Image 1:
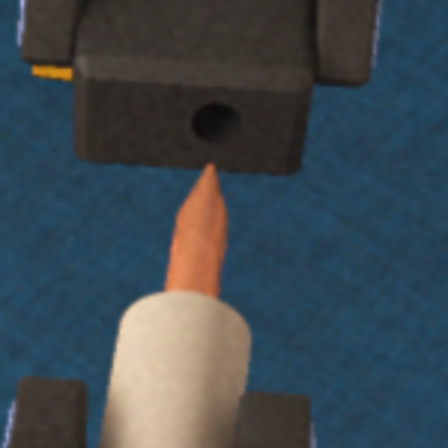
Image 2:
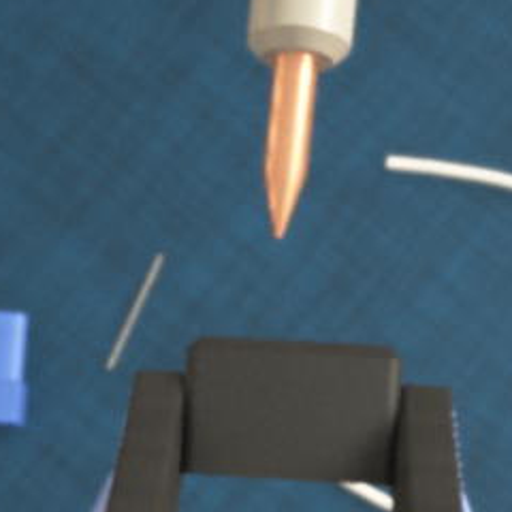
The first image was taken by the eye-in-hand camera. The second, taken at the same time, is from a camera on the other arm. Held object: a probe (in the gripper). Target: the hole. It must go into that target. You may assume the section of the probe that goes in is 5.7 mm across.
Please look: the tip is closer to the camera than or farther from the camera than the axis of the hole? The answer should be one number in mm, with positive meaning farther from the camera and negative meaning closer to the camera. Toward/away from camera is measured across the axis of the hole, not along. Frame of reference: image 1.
-5.6

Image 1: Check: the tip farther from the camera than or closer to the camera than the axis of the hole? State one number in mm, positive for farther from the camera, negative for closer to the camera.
-5.6

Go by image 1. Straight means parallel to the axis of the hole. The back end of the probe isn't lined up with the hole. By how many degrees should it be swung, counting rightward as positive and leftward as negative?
+2.6°
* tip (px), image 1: (210, 167)
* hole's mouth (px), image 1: (216, 123)
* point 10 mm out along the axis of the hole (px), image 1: (212, 181)
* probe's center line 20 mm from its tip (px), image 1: (191, 297)
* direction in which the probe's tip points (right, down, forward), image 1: [0.16, -0.81, 0.56]
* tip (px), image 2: (277, 237)
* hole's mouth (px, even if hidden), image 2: (269, 344)
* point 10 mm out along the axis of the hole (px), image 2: (274, 271)
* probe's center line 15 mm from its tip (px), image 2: (290, 124)
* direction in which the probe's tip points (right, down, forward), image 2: [-0.11, 0.99, 0.02]
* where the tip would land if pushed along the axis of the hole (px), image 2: (271, 339)
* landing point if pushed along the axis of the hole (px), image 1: (217, 87)
